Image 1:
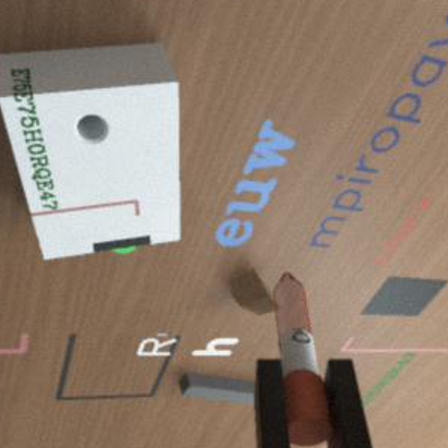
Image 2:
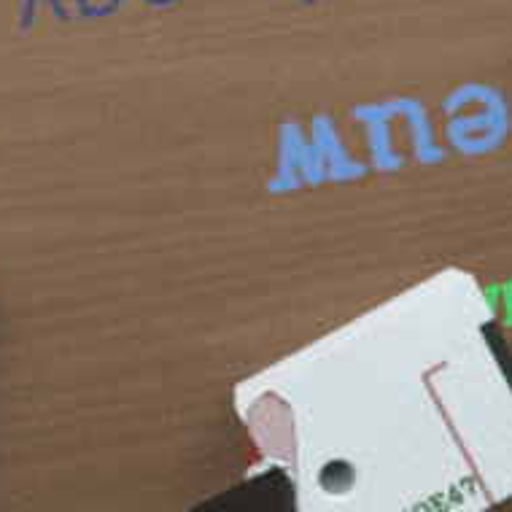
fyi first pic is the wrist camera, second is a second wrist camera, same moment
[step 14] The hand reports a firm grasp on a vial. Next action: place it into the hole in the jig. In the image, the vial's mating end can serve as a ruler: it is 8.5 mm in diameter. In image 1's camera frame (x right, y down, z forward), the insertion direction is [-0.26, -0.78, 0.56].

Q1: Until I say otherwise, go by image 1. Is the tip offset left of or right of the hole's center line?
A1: Right
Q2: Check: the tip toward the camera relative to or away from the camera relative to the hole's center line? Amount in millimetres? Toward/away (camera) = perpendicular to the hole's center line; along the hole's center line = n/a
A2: Away, 12.2 mm
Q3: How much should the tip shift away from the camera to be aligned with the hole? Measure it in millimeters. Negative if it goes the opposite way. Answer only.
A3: -12.2
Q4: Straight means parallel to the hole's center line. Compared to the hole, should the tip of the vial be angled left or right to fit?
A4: Left.
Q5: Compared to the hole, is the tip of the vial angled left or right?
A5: Right.
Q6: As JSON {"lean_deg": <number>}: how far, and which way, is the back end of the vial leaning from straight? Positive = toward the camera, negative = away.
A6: {"lean_deg": 13}
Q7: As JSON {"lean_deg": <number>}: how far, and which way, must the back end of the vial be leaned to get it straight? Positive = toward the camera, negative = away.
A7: {"lean_deg": -13}
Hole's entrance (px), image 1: (91, 129)
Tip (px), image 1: (286, 274)
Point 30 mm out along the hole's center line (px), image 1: (104, 182)
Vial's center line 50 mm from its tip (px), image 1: (305, 412)
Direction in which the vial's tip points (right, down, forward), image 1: [0.00, -0.70, 0.71]
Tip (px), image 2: (269, 396)
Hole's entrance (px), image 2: (337, 479)
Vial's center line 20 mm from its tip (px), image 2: (271, 455)
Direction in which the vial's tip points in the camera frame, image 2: [-0.09, -0.38, 0.92]
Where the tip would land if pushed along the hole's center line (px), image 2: (260, 335)
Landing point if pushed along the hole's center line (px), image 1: (214, 118)
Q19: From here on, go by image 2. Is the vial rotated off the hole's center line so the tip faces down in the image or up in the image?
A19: Up
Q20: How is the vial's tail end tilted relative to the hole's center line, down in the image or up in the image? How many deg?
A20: Down, 18 deg
